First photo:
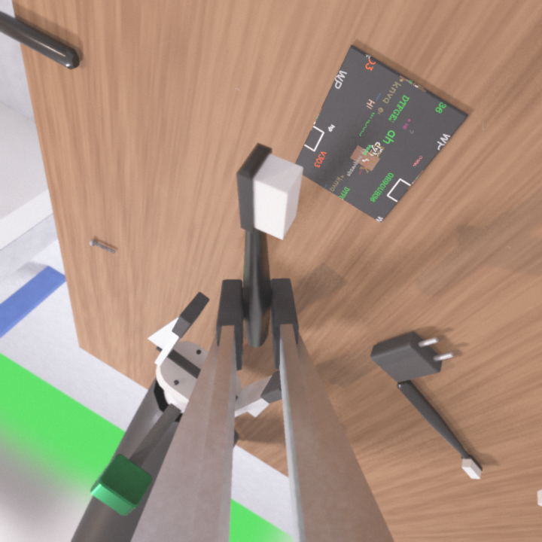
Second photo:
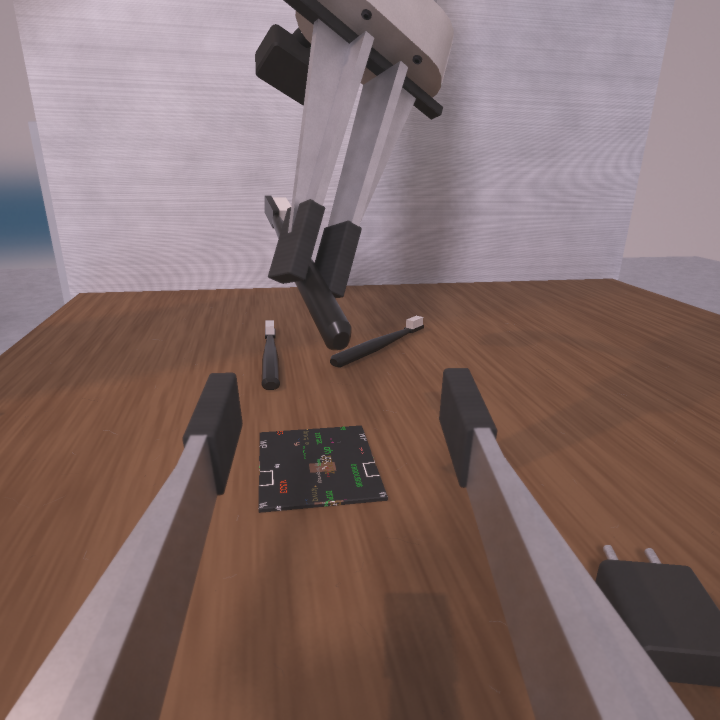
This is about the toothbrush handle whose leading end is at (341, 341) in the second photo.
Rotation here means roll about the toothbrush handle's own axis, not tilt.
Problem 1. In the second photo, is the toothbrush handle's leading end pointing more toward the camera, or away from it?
toward

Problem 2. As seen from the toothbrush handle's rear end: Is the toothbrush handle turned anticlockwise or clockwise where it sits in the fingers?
clockwise

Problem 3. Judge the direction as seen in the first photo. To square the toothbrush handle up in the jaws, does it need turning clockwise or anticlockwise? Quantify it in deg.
29 degrees anticlockwise
